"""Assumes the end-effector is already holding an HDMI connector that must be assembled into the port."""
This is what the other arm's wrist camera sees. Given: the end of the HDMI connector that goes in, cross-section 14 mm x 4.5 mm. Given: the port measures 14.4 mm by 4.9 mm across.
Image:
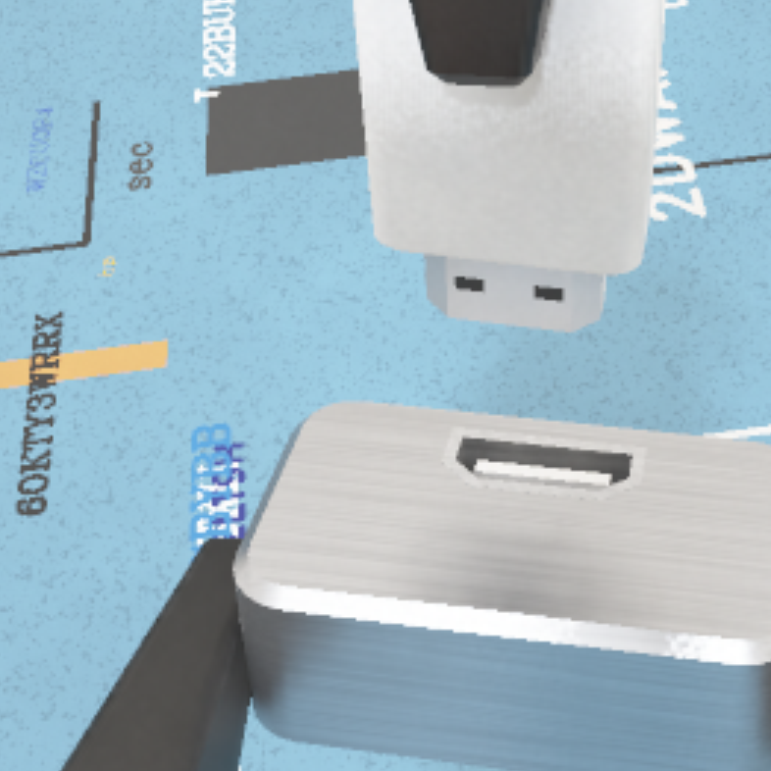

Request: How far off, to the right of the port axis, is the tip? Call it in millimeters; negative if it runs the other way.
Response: -2
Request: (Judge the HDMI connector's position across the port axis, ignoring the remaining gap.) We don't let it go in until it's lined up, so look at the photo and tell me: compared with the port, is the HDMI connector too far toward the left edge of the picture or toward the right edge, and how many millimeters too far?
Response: Toward the left edge, 2 mm
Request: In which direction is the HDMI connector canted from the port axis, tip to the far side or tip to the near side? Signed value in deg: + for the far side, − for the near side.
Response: 11
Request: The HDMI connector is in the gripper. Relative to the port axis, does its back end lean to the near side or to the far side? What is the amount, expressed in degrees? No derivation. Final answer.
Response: 11° to the near side
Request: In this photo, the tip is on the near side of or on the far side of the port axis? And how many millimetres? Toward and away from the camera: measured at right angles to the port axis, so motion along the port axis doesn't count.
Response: 4 mm to the far side
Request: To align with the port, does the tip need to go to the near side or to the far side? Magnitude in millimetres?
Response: 4 mm to the near side
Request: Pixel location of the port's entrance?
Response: [542, 465]
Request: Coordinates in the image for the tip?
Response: [514, 306]
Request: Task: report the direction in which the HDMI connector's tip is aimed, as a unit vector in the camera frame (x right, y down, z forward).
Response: [-0.01, 0.72, 0.69]
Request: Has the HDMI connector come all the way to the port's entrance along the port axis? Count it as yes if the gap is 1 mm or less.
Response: no
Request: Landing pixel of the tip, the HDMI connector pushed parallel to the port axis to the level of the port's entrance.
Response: [515, 437]
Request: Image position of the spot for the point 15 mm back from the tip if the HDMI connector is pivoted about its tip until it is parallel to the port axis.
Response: [512, 141]
